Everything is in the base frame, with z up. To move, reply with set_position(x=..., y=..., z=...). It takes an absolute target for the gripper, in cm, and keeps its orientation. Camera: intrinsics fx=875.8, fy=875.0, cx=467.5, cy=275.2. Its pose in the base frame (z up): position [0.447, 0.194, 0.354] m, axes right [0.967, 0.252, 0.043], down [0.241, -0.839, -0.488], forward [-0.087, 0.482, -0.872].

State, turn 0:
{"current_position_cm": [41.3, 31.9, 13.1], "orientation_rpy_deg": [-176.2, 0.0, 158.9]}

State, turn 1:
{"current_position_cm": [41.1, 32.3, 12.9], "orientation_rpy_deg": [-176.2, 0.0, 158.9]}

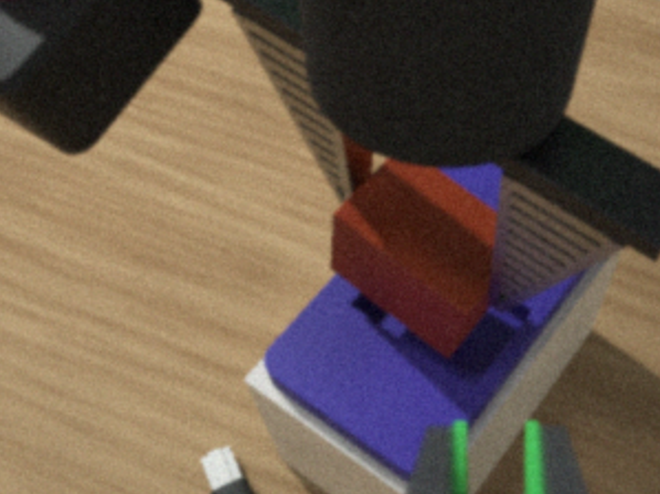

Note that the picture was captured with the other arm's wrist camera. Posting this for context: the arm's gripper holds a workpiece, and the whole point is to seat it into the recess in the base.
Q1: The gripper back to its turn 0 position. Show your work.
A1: Now at [41.1, 32.3, 12.9]
Move by [0.2, -0.4, 0.2]
x: 41.1 + 0.2 = 41.3
y: 32.3 - 0.4 = 31.9
z: 12.9 + 0.2 = 13.1
Answer: set_position(x=41.3, y=31.9, z=13.1)
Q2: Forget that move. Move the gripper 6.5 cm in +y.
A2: set_position(x=41.1, y=38.8, z=12.9)
